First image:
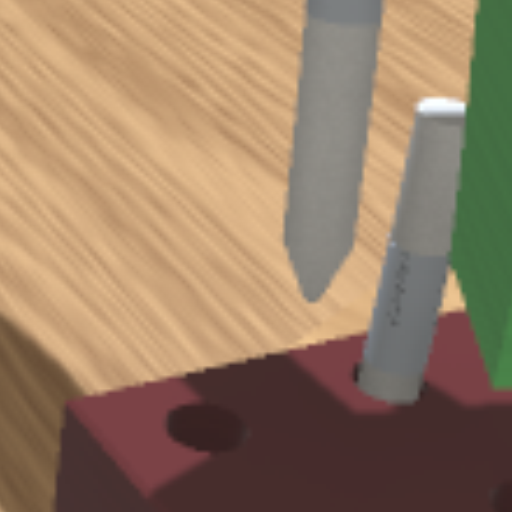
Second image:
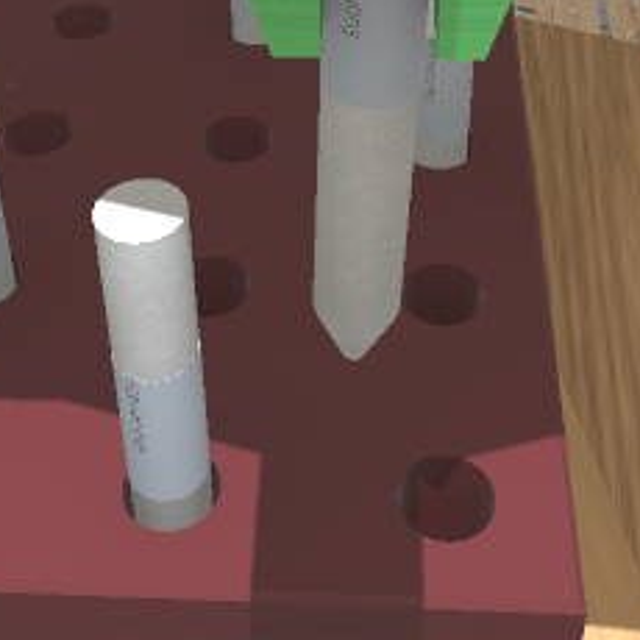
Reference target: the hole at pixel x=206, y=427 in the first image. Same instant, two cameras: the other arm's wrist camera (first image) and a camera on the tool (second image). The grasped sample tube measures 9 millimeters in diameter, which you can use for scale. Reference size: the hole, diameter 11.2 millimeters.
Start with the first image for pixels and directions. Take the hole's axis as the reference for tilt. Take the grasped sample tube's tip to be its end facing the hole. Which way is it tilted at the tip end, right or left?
right
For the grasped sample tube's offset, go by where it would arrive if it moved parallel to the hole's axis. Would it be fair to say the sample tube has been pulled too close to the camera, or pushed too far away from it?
pushed
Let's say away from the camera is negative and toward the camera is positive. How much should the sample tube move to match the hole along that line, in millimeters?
+4.4 mm
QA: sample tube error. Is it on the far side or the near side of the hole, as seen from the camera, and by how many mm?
Far side, 4.4 mm
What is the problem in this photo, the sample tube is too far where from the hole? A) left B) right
B
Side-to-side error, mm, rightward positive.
10.4 mm
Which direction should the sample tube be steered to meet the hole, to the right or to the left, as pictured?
It should be steered to the left.
